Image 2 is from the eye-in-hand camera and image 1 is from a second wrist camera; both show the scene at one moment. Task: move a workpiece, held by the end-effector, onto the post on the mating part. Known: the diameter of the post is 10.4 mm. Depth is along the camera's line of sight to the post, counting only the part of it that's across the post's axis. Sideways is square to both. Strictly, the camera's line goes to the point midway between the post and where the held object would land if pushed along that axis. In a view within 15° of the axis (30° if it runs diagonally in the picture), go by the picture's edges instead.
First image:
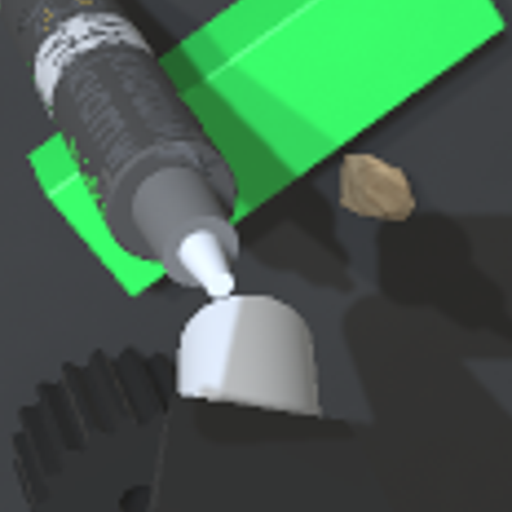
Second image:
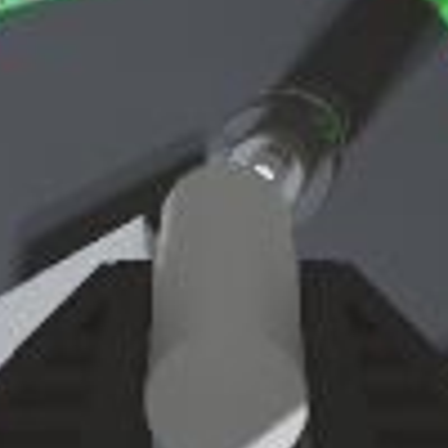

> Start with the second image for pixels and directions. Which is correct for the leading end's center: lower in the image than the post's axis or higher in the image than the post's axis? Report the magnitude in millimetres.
Lower, 3.1 mm
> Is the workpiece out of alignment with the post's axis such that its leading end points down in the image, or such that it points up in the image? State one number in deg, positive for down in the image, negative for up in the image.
-15
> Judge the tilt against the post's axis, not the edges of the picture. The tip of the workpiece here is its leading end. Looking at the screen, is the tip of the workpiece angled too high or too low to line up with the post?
Too high
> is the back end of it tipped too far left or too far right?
right
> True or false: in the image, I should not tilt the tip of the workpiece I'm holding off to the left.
True
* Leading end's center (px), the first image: [246, 348]
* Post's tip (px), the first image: [220, 285]
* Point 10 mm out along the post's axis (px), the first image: [246, 329]
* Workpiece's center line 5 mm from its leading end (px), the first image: [247, 376]
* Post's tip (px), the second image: [259, 180]
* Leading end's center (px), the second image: [225, 222]
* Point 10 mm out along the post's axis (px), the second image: [253, 187]
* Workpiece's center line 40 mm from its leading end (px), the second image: [226, 385]
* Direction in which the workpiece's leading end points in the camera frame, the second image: [0.00, -0.33, 0.94]
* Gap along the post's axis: 18.1 mm
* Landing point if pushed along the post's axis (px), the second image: [239, 206]
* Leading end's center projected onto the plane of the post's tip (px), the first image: [198, 266]
